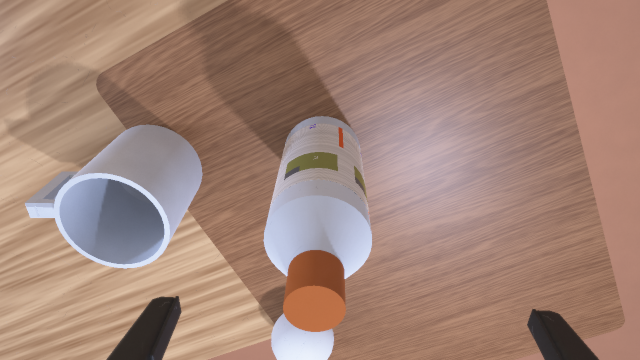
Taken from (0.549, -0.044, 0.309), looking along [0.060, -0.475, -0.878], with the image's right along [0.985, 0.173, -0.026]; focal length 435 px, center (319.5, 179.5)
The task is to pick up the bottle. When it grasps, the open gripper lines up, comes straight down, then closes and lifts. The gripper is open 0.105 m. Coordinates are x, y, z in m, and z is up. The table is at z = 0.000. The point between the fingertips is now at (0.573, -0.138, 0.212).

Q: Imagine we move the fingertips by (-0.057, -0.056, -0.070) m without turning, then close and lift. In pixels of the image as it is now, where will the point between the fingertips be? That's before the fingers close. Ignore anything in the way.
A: (210, 270)

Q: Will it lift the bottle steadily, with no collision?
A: No.

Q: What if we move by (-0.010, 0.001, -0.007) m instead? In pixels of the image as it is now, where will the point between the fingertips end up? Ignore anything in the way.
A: (322, 284)

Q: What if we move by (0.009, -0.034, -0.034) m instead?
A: (355, 313)
